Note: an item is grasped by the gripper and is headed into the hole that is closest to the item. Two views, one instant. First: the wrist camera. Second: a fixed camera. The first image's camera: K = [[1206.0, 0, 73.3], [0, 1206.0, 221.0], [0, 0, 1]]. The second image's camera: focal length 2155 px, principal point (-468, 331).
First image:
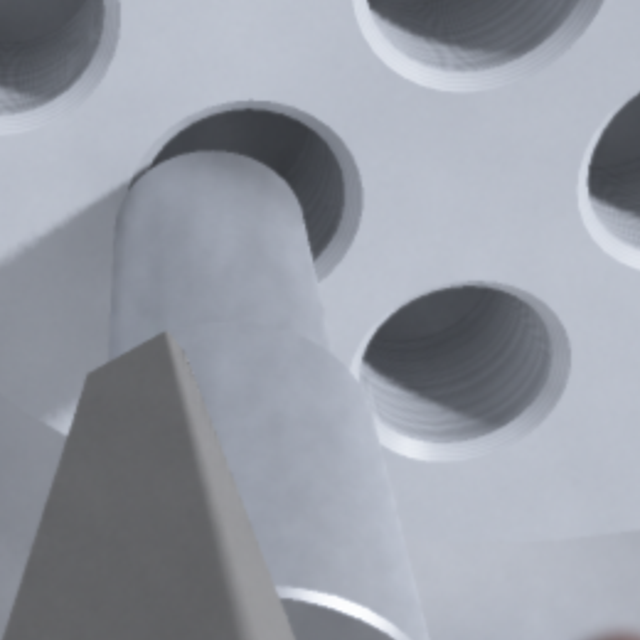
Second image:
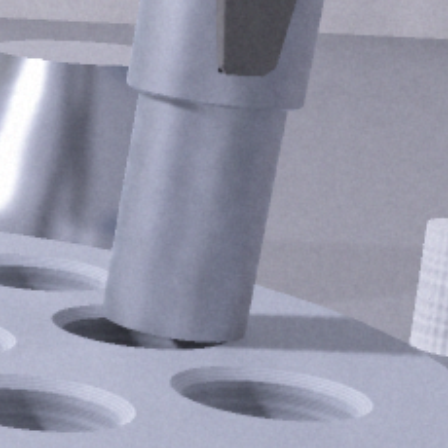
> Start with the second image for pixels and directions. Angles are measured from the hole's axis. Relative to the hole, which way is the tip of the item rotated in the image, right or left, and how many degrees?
Left, 3 degrees
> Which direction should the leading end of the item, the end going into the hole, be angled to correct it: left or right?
right
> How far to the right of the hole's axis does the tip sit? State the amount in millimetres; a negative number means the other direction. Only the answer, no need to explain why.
5.0
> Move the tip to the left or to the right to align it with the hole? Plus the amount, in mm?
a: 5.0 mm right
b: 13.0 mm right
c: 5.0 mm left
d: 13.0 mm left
c
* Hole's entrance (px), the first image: (243, 210)
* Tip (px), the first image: (208, 235)
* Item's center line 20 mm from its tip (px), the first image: (216, 328)
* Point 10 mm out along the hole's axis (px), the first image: (254, 250)
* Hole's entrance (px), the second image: (140, 326)
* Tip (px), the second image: (172, 322)
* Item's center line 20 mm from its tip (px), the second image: (193, 205)
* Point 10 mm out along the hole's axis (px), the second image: (147, 268)
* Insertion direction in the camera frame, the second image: [-0.04, 0.97, 0.26]
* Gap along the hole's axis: 0.9 mm
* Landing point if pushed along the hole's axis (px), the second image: (172, 327)
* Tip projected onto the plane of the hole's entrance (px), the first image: (208, 232)
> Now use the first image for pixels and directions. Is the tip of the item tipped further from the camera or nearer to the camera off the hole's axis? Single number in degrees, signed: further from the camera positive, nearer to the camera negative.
-1
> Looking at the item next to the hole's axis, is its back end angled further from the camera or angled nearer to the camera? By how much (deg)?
1 degree further
